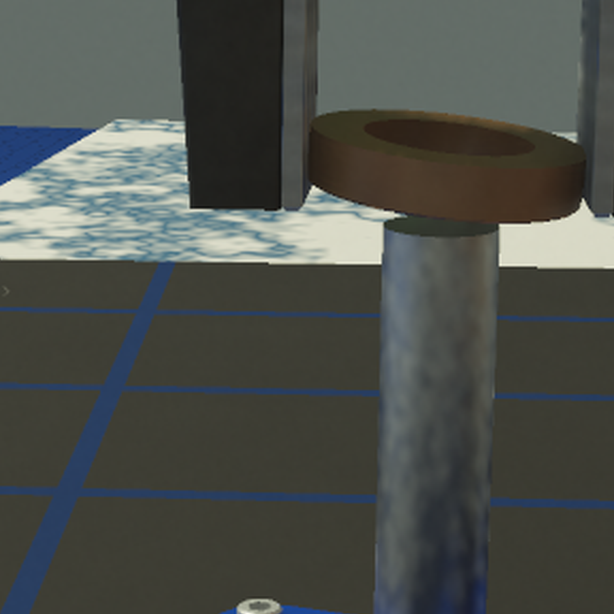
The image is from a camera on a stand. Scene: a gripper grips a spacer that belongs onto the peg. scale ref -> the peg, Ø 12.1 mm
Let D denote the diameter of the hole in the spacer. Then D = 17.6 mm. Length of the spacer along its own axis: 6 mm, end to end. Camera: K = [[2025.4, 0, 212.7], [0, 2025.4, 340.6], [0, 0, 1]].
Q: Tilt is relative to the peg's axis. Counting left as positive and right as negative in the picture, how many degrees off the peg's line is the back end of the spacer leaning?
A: -5.5°
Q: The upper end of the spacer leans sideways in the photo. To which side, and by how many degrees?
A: Right, 5.5°
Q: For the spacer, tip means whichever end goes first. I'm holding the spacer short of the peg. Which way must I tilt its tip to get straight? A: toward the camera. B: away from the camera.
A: A
